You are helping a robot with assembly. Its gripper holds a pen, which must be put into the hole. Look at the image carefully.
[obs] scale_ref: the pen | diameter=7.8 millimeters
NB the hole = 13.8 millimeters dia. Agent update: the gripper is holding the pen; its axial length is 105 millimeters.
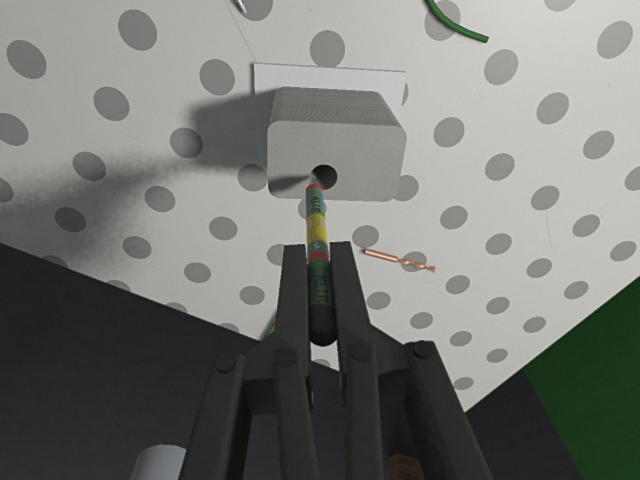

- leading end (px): [312, 175]
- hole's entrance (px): [323, 177]
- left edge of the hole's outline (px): [309, 178]
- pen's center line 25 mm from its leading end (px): [314, 200]
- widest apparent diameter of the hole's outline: 28 px
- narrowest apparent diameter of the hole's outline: 25 px
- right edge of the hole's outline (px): [337, 176]
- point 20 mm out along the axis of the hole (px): [325, 196]
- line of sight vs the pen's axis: 25°
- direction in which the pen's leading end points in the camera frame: [-0.05, -0.55, 0.84]
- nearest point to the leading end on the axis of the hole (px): [323, 177]
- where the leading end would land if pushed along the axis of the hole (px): [312, 175]
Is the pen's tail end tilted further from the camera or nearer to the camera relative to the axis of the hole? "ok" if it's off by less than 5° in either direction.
ok
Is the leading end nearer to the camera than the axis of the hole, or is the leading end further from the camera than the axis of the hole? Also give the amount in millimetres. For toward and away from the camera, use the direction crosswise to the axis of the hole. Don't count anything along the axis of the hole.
1.5 mm nearer
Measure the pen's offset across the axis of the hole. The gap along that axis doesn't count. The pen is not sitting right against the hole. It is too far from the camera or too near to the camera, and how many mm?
Too near to the camera, by 1.5 mm.
